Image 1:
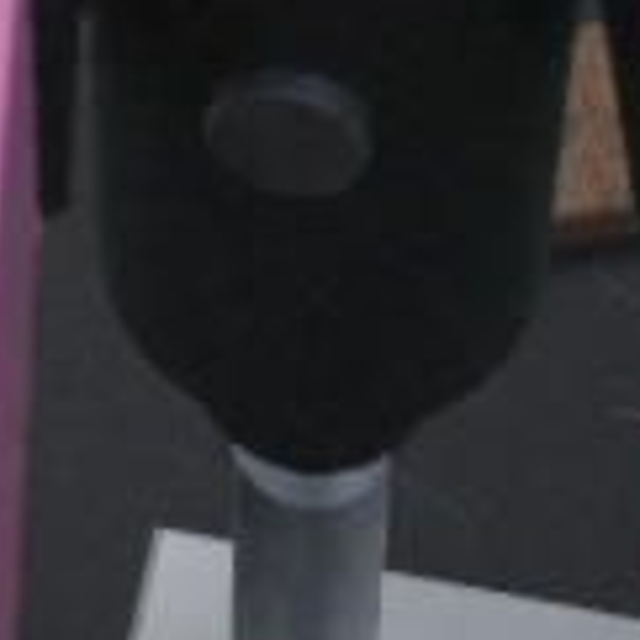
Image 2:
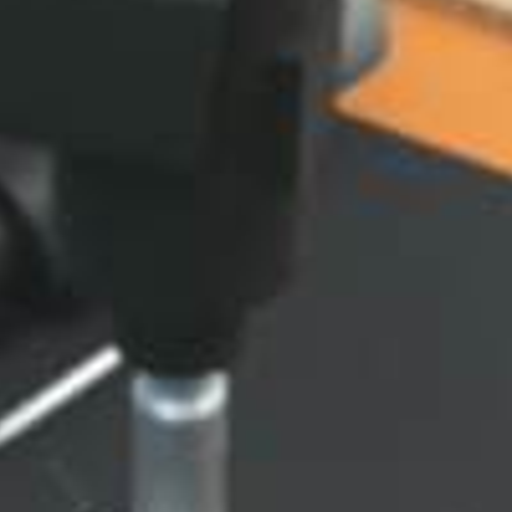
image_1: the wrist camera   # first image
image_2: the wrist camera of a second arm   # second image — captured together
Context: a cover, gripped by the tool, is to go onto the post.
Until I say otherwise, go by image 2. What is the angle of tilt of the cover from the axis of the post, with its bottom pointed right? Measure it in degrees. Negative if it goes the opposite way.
0
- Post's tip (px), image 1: x=313, y=421
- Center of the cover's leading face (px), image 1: x=315, y=362
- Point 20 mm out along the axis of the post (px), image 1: x=320, y=240
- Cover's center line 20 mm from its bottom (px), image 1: x=324, y=172
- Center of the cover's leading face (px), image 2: x=179, y=334
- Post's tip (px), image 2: x=179, y=378
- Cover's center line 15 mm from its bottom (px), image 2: x=179, y=232
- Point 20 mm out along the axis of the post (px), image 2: x=180, y=245
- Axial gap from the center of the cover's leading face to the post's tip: 6.9 mm
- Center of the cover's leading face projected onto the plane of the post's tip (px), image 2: x=179, y=378
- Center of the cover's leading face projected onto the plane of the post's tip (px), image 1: x=313, y=422
